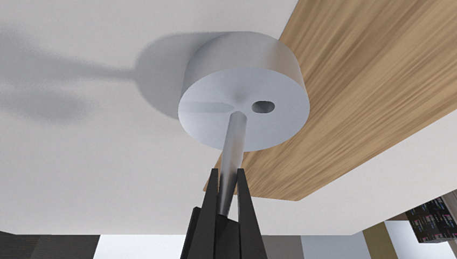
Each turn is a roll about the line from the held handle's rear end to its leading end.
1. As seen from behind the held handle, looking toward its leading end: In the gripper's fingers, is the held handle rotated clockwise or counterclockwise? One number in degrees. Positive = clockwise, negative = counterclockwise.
31
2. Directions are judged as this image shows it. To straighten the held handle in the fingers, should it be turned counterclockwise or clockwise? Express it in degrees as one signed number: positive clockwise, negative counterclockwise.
-31
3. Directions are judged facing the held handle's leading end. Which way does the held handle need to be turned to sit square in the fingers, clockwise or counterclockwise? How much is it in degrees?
Clockwise, 31°
